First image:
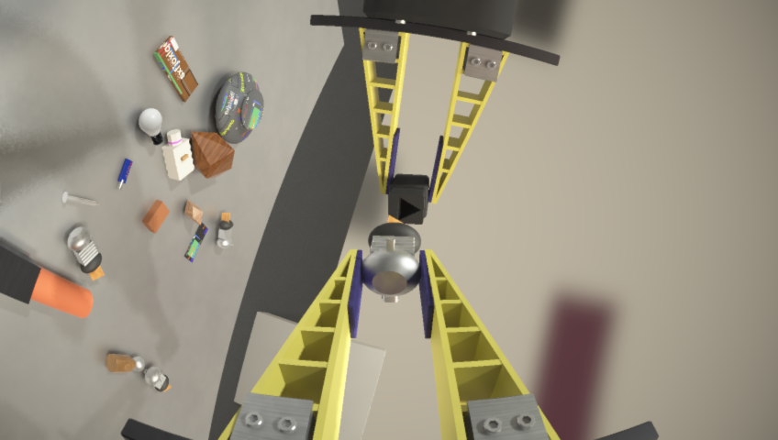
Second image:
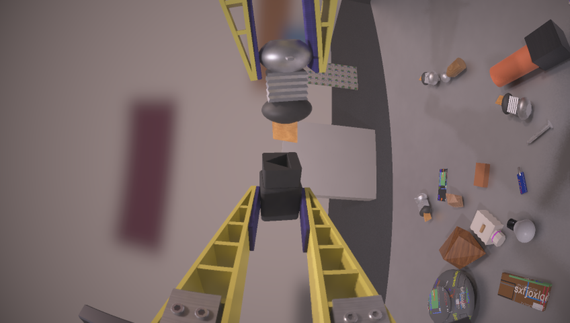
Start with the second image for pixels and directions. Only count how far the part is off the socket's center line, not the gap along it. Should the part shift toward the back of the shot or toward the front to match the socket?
Toward the front

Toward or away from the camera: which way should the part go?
Toward the camera

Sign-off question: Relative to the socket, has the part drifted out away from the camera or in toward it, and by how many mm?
Out away from the camera, 6.6 mm

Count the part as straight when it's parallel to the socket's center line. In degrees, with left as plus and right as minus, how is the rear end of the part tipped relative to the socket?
+5°

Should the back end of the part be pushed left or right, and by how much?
Right, 5°

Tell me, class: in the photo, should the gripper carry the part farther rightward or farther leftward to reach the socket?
It should carry it farther leftward.

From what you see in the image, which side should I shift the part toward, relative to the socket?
The left

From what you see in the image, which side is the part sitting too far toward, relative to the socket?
The right
